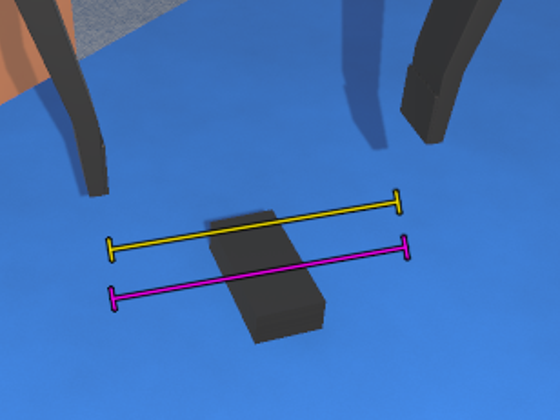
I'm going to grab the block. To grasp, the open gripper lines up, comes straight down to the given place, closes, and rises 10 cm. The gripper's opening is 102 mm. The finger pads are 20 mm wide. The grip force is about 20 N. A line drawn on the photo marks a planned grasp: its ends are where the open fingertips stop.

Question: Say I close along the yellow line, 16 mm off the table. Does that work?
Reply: No.
